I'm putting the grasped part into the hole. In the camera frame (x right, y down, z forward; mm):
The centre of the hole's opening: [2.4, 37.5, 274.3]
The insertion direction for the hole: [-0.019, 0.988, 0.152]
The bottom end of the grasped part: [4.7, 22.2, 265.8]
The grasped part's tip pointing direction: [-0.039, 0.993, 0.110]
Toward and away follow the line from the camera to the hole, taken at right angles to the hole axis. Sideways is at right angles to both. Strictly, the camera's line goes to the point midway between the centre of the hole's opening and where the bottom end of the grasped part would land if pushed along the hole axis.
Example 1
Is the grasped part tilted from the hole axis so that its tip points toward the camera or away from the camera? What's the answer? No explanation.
toward
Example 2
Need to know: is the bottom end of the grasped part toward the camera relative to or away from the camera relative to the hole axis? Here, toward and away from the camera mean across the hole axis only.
toward
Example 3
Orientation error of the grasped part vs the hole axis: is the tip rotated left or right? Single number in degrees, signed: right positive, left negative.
-1
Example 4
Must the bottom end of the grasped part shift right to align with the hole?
no
